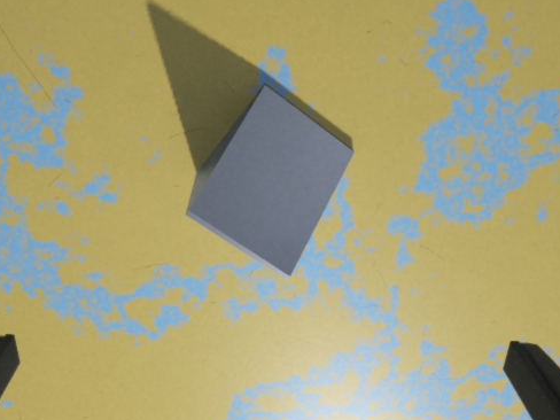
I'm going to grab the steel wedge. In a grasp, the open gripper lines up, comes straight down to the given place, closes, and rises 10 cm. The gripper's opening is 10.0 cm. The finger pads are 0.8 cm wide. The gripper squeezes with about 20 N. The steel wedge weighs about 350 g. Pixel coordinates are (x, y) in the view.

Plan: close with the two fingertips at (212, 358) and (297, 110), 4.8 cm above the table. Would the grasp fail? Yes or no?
Yes
